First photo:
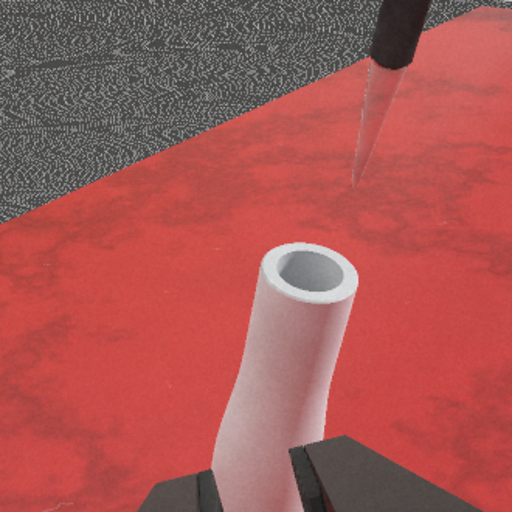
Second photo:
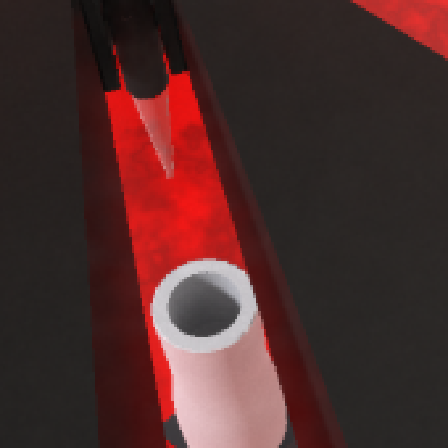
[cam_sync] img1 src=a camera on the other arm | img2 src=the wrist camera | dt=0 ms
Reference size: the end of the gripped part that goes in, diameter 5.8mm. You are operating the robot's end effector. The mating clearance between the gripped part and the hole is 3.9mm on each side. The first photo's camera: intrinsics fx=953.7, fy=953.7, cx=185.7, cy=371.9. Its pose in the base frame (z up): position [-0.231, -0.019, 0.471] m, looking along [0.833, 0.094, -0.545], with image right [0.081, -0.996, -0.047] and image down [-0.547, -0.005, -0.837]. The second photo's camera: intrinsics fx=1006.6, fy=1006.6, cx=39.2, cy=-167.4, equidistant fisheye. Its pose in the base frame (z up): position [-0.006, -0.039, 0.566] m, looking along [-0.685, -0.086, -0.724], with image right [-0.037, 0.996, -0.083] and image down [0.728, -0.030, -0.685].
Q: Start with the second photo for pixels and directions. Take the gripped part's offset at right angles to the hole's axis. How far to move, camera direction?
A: 12 mm toward the camera.

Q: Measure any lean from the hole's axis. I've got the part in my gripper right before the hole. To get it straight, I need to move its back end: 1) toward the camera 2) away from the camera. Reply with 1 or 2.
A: 1

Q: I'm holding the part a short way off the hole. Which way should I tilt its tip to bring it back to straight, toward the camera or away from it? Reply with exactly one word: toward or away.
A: away
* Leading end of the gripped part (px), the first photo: [354, 186]
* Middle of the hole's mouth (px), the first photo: [309, 270]
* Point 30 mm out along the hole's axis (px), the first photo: [341, 135]
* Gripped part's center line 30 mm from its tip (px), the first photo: [400, 20]
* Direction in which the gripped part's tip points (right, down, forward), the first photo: [-0.10, 0.68, 0.73]
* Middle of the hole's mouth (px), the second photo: [204, 304]
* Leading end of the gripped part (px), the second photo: [170, 175]
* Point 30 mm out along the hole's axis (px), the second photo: [184, 226]
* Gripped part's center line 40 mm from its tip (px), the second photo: [128, 9]
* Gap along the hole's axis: 27 mm
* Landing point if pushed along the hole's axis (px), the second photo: [190, 250]
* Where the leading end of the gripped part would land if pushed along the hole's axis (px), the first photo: [322, 309]

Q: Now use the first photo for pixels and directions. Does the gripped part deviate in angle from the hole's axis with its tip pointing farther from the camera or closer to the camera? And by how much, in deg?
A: Farther, 4 deg

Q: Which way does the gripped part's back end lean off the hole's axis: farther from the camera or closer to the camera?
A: Closer
